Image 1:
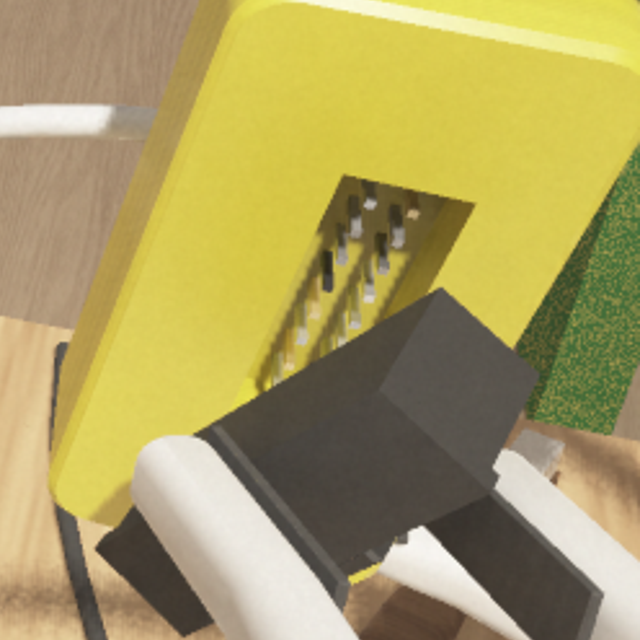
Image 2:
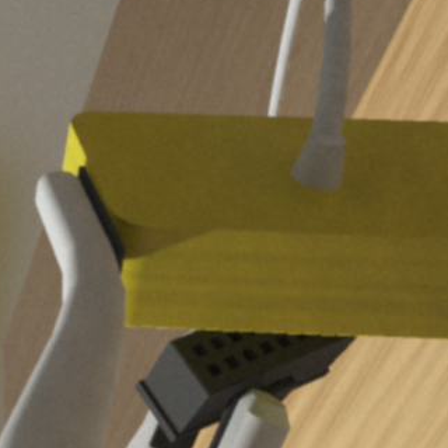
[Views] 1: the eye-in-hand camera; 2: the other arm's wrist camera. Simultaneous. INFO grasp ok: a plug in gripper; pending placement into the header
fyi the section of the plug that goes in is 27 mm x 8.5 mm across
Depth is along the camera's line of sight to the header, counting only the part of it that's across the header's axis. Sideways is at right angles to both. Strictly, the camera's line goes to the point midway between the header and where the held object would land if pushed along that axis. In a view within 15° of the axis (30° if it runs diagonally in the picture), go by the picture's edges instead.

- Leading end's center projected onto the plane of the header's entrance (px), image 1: (339, 318)
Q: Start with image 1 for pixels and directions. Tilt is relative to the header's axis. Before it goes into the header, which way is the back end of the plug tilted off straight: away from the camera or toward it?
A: The back end is tilted 9° toward the camera.
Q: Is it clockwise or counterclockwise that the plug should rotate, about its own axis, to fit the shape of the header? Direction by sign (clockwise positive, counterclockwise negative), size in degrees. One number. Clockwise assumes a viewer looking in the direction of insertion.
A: -24
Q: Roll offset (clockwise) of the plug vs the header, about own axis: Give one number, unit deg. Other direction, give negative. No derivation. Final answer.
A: 24
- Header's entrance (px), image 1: (342, 319)
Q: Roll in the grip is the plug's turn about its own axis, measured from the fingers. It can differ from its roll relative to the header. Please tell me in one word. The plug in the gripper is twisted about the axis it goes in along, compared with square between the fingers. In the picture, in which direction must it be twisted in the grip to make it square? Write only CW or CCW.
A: CCW
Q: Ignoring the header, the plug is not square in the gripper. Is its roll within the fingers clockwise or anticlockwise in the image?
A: Clockwise
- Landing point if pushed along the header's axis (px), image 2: (285, 275)
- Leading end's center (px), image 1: (343, 410)
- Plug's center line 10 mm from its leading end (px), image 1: (297, 484)
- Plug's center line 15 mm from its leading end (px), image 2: (230, 381)
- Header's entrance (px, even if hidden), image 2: (286, 276)
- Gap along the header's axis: 11 mm
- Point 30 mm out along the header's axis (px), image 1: (357, 607)
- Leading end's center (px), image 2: (267, 335)
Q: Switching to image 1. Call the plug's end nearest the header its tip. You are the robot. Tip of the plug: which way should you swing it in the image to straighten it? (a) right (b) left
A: b
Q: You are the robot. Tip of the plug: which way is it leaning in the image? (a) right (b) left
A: a
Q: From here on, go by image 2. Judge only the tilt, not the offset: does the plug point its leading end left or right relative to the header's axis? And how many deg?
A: Right, 11°
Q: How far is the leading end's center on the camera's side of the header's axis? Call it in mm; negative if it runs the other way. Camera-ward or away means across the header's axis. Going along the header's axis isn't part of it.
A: 0
